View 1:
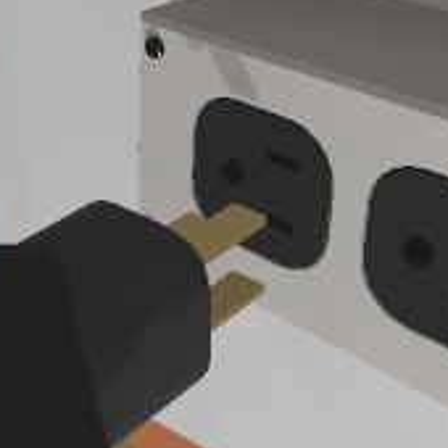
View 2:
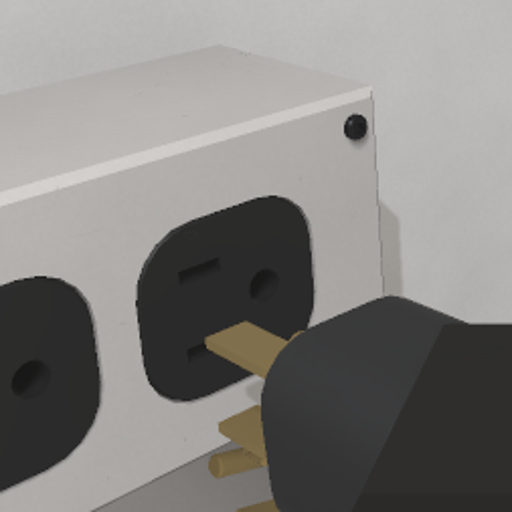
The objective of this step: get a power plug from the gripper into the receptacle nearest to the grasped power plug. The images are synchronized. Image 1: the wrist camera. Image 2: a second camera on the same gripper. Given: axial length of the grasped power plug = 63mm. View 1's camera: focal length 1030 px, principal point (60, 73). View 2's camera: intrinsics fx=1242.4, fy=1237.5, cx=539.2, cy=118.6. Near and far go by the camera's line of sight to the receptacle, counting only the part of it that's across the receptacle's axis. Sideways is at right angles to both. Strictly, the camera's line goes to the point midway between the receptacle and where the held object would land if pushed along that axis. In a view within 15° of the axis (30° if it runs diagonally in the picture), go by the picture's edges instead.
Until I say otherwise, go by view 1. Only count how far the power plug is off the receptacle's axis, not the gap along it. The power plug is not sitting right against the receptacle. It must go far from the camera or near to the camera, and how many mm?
Far from the camera, by 6.6 mm.
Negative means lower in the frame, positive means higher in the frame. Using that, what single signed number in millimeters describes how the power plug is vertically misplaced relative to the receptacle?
-5.4 mm
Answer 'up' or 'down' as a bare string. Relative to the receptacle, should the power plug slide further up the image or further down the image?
up
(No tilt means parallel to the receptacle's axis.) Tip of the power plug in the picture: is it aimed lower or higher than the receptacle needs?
higher
